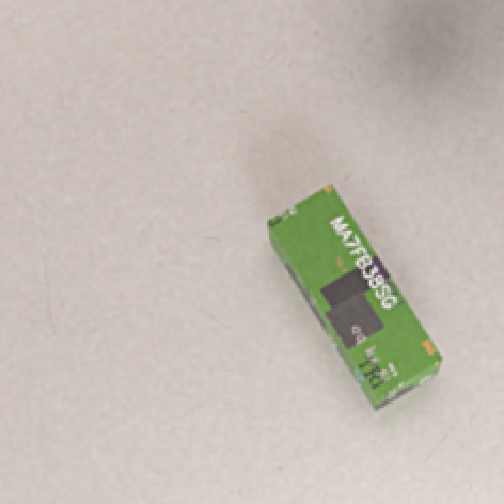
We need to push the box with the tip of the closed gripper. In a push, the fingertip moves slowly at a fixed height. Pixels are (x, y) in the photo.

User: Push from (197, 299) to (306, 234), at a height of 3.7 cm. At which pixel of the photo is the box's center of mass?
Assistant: (353, 299)

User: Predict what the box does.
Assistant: It slides, and turns clockwise by about 30° (seen from above).
